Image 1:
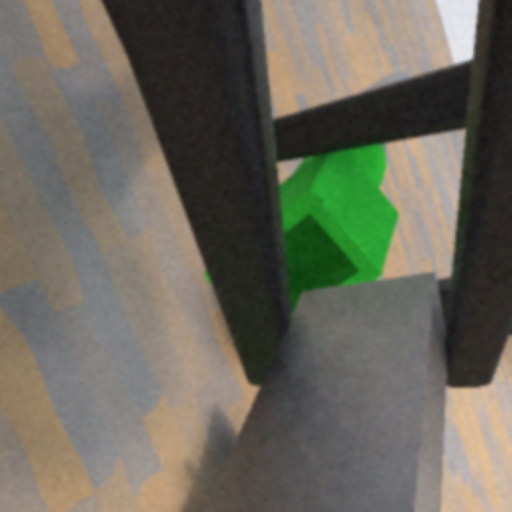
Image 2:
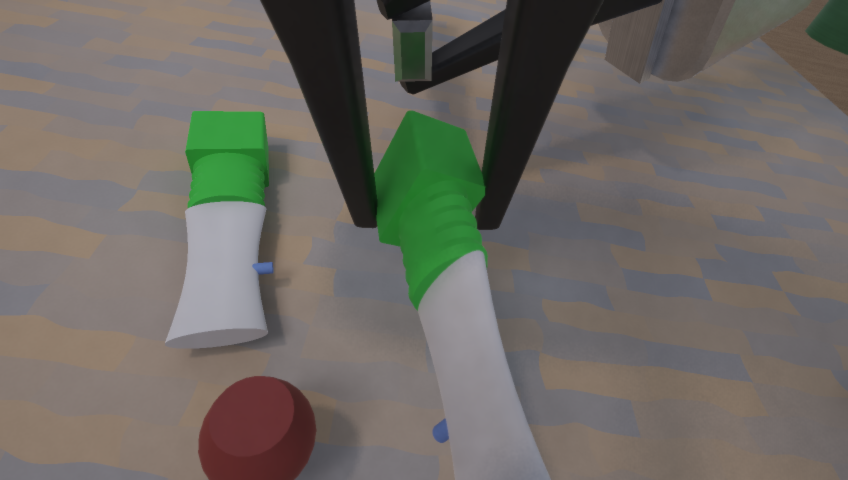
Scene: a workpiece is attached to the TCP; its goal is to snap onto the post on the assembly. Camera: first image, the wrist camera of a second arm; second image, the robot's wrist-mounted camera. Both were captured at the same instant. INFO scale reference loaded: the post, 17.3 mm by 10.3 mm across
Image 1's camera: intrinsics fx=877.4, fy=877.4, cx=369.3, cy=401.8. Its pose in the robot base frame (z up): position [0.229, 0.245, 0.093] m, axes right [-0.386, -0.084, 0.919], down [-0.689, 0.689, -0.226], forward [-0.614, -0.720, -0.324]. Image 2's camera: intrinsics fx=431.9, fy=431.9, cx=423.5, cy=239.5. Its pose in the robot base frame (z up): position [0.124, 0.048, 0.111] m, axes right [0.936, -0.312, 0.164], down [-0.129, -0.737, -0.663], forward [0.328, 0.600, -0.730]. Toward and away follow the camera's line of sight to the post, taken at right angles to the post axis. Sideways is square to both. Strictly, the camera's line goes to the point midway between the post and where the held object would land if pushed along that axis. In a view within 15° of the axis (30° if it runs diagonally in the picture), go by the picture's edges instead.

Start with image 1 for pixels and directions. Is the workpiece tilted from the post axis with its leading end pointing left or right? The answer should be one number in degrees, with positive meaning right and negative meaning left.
0

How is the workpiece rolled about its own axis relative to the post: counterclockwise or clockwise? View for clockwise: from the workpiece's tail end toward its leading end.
clockwise

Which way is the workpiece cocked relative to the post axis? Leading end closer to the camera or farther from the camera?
farther

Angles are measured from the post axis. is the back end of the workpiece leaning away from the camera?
no

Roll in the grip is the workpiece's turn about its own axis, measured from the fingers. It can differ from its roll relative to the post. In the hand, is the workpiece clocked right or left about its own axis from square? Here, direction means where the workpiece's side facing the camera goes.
left

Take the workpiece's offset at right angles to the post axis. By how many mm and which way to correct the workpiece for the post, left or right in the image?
13.4 mm right

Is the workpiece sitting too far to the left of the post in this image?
Yes

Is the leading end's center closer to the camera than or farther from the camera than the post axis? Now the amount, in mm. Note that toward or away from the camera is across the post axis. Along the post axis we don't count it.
farther, 8.1 mm

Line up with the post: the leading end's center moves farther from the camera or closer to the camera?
closer
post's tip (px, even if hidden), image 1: (377,312)
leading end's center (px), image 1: (291,274)
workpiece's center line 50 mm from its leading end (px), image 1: (344,162)
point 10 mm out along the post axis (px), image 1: (383,286)
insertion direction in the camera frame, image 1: [-0.10, 0.47, -0.88]
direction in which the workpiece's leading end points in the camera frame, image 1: [-0.14, 0.57, -0.81]
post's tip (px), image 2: (413,56)
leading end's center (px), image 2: (417,156)
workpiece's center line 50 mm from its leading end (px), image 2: (456,319)
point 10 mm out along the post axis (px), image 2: (414,78)
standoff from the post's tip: 21.4 mm
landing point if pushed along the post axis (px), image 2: (414,106)
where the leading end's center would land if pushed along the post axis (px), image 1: (263,329)
